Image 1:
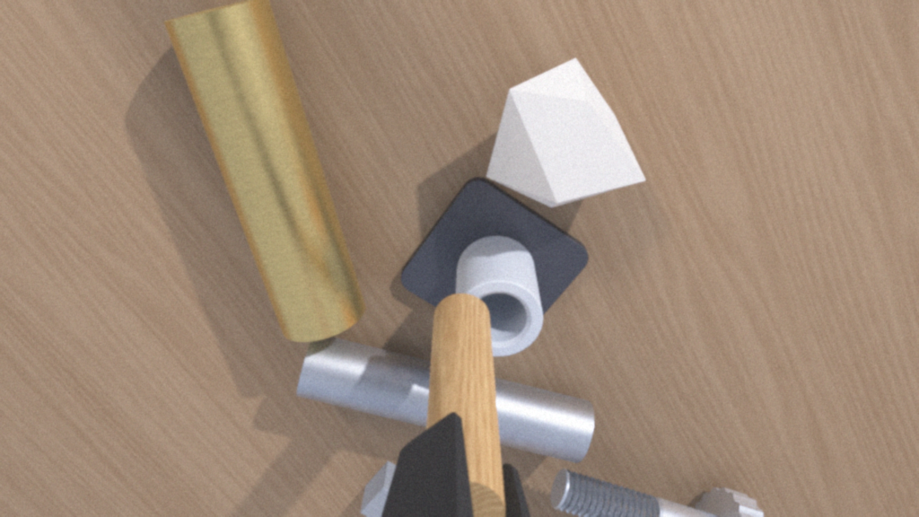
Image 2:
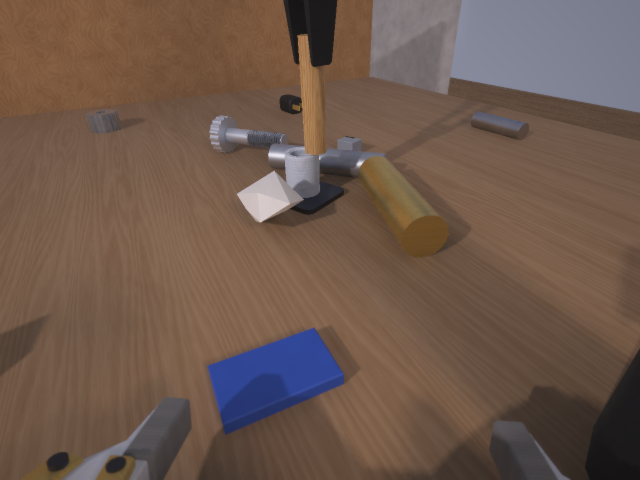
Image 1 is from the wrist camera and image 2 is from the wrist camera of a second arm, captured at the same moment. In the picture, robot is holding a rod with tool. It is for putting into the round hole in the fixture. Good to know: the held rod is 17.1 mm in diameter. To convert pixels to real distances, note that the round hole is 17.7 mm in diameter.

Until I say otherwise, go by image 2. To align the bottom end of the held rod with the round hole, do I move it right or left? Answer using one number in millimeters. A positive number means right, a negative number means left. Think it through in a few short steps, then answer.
Leading end at (316, 151), round hole at (301, 152)
Gap along the axis ≈ 1.2 mm
Pushed straight in, it lands at (316, 152)
Its miss has a component of 14.4 px right
Scale that way ≈ 1.28 px/mm
Offset = 14.4 / 1.28 = 11.2 mm
So: -11.2
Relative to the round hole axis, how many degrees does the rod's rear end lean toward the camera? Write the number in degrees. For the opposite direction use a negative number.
1
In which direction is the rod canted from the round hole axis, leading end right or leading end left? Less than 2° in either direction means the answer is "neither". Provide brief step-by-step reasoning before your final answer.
Leading end at (316, 151)
50 mm back along its center line: (312, 82)
If it were straight, that would be at (314, 82)
The difference has a component of 1.5 px left
At about 1.42 px/mm, that's 1.5 / 1.42 = 1.1 mm
Its rear end leans asin(1.1 / 50) = 1° that way, so its leading end points right
So: neither
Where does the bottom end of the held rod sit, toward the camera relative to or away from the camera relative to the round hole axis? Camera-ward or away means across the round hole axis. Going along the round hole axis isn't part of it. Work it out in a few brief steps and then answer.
Image 2: leading end at (316, 151), round hole at (301, 152)
Image 1: leading end at (461, 317), round hole at (498, 320)
Let g be the gap along the axis, d the offset away from image 2's camera, and s the offset to the right in image 2
s ≈ 11.2 mm
In image 2 it looks 0.3 mm out along the axis: 0.95 g + 0.32 d - 0.01 s = 0.3
In image 1 it looks -1.3 mm out along the axis: 0.51 g + 0.86 d + 0.01 s = -1.3
Solving: g = 1.2 mm, d = -2.4 mm
So: Toward
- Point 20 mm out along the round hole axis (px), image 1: (501, 356)
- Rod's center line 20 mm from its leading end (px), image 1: (461, 353)
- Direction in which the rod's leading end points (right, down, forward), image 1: [0.00, -0.42, 0.91]
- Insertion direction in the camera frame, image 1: [0.02, -0.43, 0.90]
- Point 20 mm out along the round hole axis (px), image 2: (300, 126)
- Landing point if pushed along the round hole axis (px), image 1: (461, 315)
